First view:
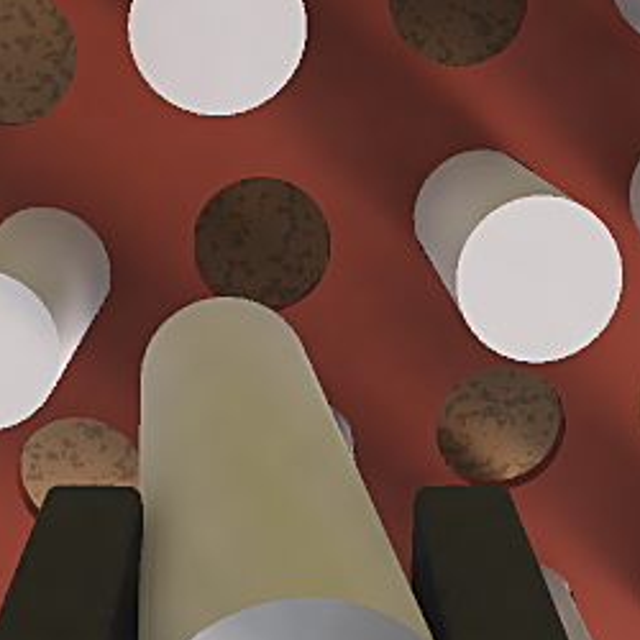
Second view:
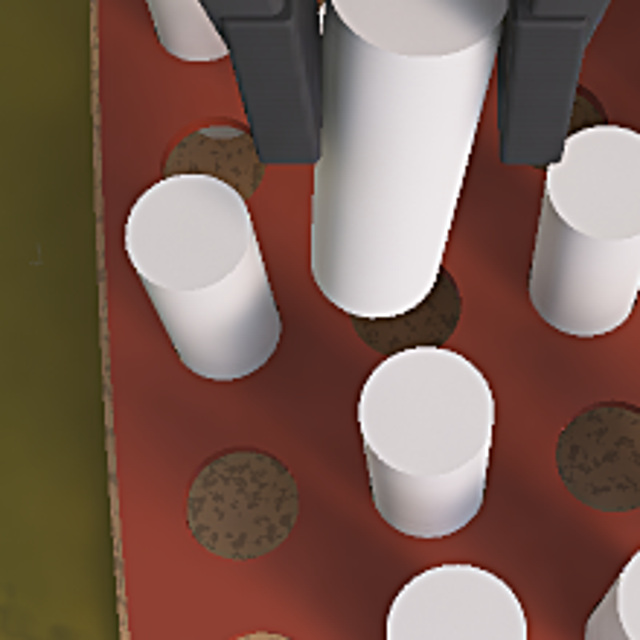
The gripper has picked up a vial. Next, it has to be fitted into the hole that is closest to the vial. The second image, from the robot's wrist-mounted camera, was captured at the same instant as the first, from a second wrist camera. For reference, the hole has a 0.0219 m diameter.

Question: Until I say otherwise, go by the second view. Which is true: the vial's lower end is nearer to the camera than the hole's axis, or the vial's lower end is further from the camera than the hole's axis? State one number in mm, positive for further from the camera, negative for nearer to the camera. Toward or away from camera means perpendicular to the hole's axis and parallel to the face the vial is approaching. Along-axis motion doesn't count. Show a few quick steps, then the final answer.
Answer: Tip at [374, 259], hole at [405, 304]
Gap along the axis ≈ 44.6 mm
Pushed straight in, it lands at [383, 346]
Its miss has a component of 39.7 px nearer to the camera
Scale that way ≈ 4.87 px/mm
Offset = 39.7 / 4.87 = 8.2 mm
So: -8.2
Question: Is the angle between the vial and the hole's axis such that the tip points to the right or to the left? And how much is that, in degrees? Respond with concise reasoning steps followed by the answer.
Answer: Tip at [374, 259]
50 mm back along its center line: [396, 119]
If it were straight, that would be at [360, 118]
The difference has a component of 36.2 px to the right
At about 7.5 px/mm, that's 36.2 / 7.5 = 4.8 mm
Its rear end leans asin(4.8 / 50) = 6° that way, so its tip points to the left
So: Left, 6 deg
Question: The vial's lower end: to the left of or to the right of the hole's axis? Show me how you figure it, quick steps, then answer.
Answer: Tip at [374, 259], hole at [405, 304]
Gap along the axis ≈ 44.6 mm
Pushed straight in, it lands at [383, 346]
Its miss has a component of 24.8 px to the left
Scale that way ≈ 5.17 px/mm
Offset = 24.8 / 5.17 = 4.8 mm
So: Left
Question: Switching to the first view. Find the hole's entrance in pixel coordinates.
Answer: [261, 245]
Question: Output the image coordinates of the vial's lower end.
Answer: [224, 376]
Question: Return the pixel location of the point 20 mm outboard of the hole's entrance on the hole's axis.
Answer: [259, 271]
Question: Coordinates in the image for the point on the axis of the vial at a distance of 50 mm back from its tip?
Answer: [256, 532]
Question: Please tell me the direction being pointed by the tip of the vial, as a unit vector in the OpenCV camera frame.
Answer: [-0.10, -0.27, 0.96]
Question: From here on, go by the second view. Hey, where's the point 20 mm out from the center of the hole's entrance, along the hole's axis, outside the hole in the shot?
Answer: [402, 266]
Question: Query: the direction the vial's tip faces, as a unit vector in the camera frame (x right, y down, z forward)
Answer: [-0.11, 0.39, 0.91]
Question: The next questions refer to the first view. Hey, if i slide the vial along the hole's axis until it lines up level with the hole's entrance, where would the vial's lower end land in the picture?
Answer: [235, 298]
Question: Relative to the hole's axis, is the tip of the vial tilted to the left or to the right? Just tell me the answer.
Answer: Left
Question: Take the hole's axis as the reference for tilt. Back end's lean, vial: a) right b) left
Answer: a
